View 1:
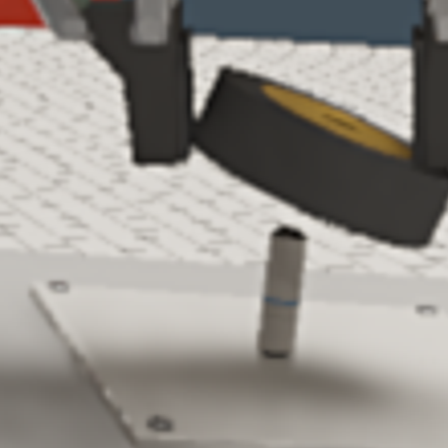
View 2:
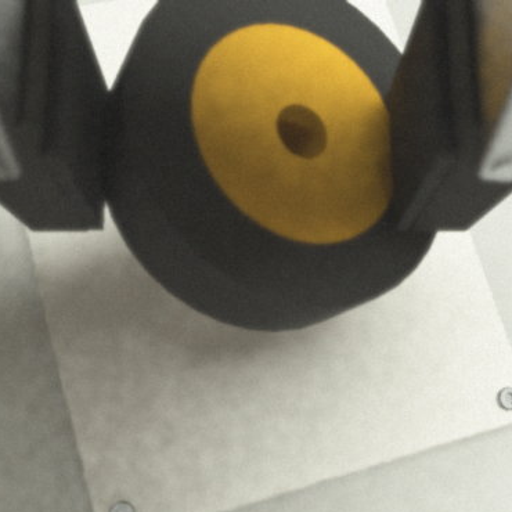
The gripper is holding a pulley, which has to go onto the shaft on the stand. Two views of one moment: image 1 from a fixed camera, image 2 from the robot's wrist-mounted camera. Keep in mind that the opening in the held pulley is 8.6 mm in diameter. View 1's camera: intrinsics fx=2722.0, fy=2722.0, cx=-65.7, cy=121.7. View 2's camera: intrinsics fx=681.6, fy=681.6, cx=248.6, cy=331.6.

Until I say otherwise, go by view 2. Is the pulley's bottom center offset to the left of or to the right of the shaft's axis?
right

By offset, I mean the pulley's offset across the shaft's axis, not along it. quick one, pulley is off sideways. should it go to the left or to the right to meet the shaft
to the left

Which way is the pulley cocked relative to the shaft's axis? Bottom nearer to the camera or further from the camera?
nearer

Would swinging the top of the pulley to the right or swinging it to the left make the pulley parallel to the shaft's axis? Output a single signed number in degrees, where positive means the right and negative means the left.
-17

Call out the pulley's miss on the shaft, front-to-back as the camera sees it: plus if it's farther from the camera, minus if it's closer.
-11.0 mm

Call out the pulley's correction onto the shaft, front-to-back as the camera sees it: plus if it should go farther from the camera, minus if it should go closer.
+11.0 mm
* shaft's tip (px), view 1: [289, 226]
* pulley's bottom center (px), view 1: [306, 193]
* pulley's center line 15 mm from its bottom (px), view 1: [337, 126]
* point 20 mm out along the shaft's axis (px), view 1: [301, 132]
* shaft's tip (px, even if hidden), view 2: [234, 138]
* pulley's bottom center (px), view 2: [255, 176]
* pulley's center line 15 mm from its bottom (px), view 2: [298, 134]
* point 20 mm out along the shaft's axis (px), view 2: [247, 75]
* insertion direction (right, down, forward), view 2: [-0.12, 0.21, 0.97]
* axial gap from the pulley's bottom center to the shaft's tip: 9.6 mm
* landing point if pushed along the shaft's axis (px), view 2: [248, 199]
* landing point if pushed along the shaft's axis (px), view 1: [301, 239]
